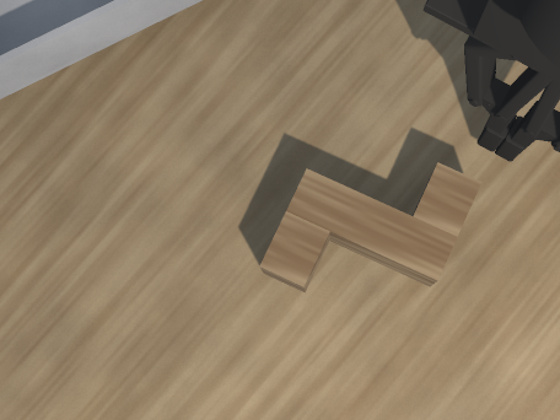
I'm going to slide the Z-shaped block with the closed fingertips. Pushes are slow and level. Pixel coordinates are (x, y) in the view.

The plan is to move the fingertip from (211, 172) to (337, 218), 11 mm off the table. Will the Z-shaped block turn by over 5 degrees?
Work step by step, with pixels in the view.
In the view, it goes mostly right.
The center of mass is at (369, 229).
The push's line passes through the center of mass.
Pushing right, through the center of mass, slides it with almost no turn.
Answer: No
